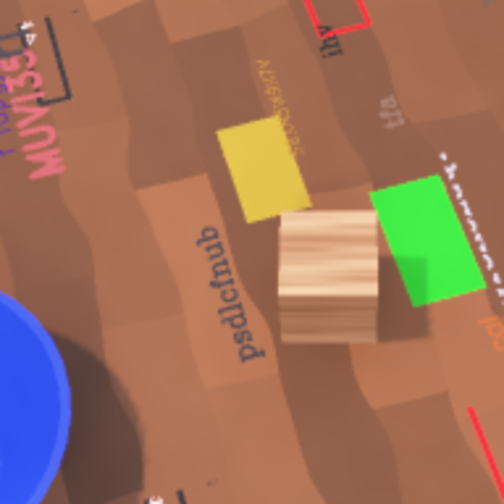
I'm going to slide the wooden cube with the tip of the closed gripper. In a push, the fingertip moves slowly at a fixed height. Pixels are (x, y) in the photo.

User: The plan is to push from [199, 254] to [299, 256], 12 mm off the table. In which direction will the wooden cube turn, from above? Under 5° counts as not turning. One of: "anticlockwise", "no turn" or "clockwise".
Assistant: clockwise
